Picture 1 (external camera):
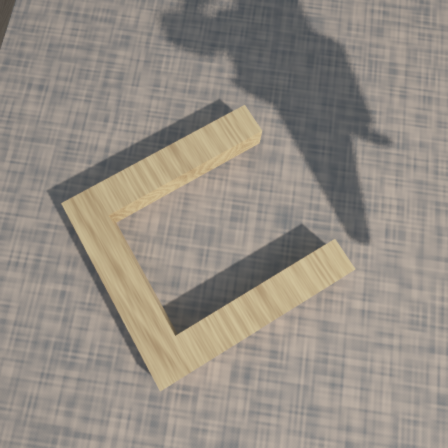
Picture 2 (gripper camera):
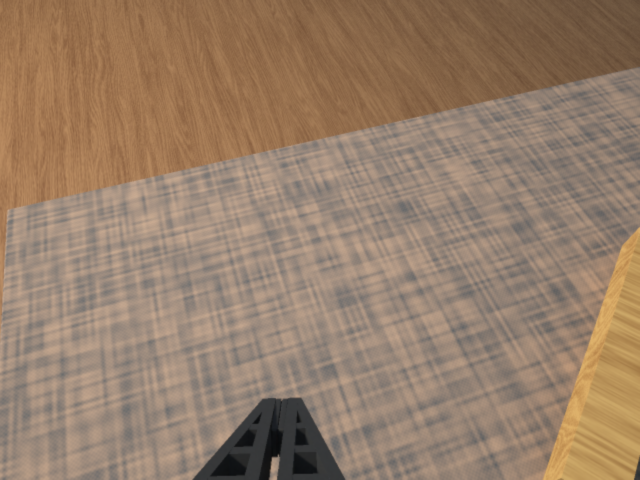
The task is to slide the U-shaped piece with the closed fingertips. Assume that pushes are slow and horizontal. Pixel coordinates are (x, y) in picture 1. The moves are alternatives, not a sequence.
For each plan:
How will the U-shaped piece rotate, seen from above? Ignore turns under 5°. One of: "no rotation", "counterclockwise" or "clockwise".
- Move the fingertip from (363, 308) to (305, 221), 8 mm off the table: counterclockwise
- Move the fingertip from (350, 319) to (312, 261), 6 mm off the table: counterclockwise
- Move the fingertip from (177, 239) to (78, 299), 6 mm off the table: counterclockwise
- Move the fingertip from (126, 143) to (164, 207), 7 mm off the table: no rotation
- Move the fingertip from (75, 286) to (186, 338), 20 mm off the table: counterclockwise
